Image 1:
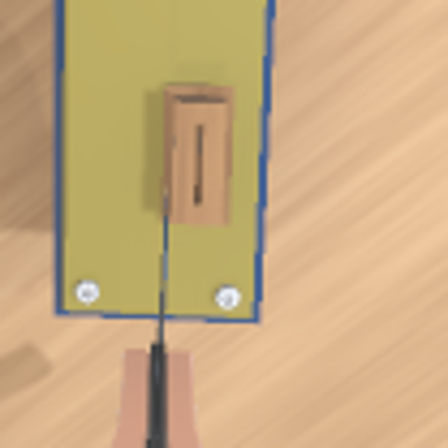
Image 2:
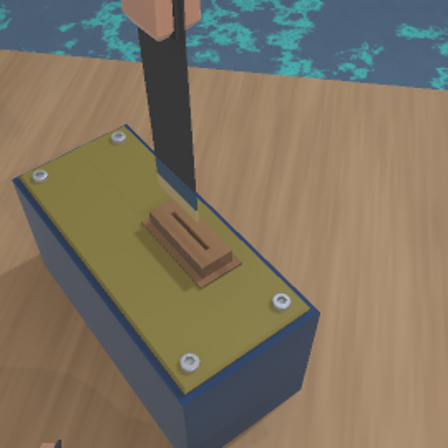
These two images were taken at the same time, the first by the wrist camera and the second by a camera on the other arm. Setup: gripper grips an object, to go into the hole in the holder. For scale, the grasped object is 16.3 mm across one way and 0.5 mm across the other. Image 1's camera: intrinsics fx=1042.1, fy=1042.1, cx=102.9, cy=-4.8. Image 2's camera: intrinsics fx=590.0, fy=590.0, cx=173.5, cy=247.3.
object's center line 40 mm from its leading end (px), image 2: (163, 63)
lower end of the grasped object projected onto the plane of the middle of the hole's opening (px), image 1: (166, 188)
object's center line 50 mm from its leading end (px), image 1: (158, 379)
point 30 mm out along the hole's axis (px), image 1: (203, 225)
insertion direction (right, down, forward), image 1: [0.06, -0.19, 0.98]
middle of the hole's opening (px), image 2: (189, 230)
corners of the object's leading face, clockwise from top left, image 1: (166, 188), (168, 188), (167, 269), (164, 269)
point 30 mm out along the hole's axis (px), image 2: (184, 150)
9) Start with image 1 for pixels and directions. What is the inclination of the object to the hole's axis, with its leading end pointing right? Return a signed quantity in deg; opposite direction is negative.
1
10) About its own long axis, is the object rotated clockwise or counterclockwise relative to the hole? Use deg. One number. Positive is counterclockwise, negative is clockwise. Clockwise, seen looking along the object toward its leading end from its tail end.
0
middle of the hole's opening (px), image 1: (198, 164)
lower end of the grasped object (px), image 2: (178, 201)
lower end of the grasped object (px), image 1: (166, 229)
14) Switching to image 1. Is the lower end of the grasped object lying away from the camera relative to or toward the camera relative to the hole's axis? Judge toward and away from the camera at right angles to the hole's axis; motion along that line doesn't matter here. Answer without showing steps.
away
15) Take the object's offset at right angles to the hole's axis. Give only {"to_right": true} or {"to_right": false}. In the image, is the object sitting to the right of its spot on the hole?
{"to_right": false}
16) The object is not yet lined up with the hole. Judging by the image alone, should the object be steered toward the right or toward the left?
Toward the right
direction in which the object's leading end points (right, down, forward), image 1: [0.08, -0.19, 0.98]
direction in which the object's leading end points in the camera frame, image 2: [0.08, 0.61, 0.79]
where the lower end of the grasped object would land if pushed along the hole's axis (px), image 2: (181, 252)
